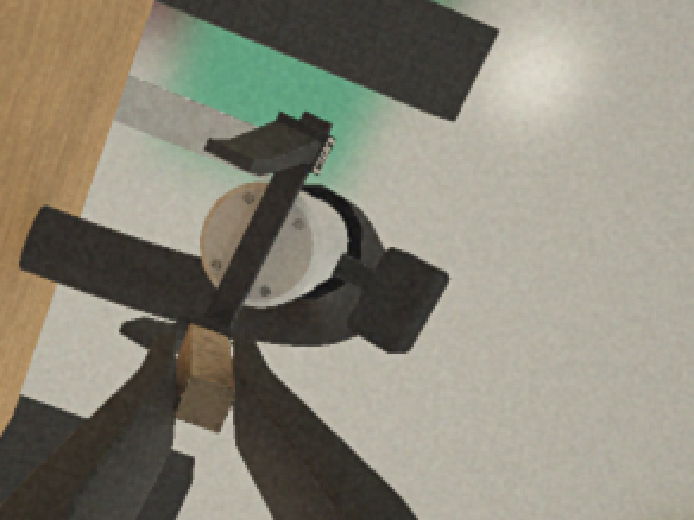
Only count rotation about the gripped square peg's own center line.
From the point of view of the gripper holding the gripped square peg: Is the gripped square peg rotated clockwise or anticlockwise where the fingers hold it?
Clockwise
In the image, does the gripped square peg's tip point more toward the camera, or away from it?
Away
